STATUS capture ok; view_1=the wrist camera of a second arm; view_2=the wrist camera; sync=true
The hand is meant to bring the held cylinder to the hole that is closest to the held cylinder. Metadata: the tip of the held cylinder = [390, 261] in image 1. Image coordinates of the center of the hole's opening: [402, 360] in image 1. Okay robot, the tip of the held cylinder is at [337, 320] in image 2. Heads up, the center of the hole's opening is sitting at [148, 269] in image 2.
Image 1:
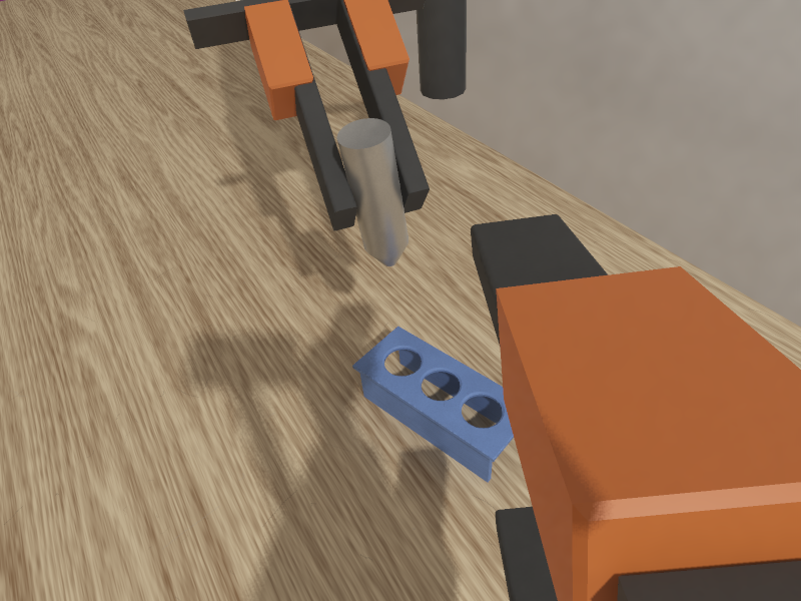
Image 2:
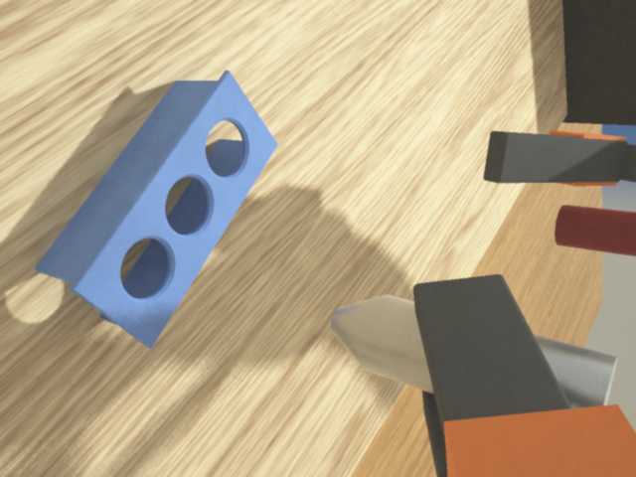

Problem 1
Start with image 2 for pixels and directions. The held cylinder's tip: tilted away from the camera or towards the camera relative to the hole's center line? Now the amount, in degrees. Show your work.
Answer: If it were straight, the held cylinder would be seen about 58° from end-on
It's seen about 65° from end-on
Its back end leans 65 - 58 = 7° away from the camera, so its tip points towards the camera
Final answer: Towards, 7 degrees
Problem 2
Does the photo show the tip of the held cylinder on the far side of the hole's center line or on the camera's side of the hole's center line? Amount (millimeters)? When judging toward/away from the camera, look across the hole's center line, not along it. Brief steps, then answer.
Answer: Image 2: tip at [337, 320], hole at [148, 269]
Image 1: tip at [390, 261], hole at [402, 360]
Let g be the gap along the axis, d the offset away from image 2's camera, and s the offset downward in image 2
s ≈ 0.0 mm
In image 2 it looks 55.1 mm out along the axis: 0.65 g + 0.76 d = 55.1
In image 1 it looks 50.0 mm out along the axis: 0.66 g - 0.69 d + 0.3 s = 50.0
Solving: g = 80.0 mm, d = 4.1 mm
Final answer: Far side, 4.1 mm
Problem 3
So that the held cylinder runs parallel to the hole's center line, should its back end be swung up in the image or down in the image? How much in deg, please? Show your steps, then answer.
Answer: Tip at [337, 320]
50 mm back along its center line: [507, 372]
If it were straight, that would be at [504, 364]
The difference has a component of 6.4 px down in the image
At about 4.04 px/mm, that's 6.4 / 4.04 = 1.6 mm
Its back end leans asin(1.6 / 50) = 2° that way, so its tip points up in the image
Final answer: Up, 2 degrees
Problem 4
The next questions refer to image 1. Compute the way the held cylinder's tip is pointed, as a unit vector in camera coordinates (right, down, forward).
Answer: [0.13, 0.66, 0.74]
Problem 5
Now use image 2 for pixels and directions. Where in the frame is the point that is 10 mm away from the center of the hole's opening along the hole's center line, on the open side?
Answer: [167, 274]
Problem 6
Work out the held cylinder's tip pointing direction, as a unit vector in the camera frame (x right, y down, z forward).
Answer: [-0.86, -0.21, 0.48]
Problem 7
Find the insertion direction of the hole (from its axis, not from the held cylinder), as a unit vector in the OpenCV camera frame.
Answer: [-0.81, -0.15, 0.57]
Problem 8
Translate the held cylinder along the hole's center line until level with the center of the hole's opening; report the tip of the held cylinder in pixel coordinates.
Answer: [156, 271]
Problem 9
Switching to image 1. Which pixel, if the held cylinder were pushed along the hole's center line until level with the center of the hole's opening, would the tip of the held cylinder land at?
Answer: [400, 365]
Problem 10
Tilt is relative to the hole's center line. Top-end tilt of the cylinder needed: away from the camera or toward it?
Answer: The top end needs tilting 5° away from the camera.
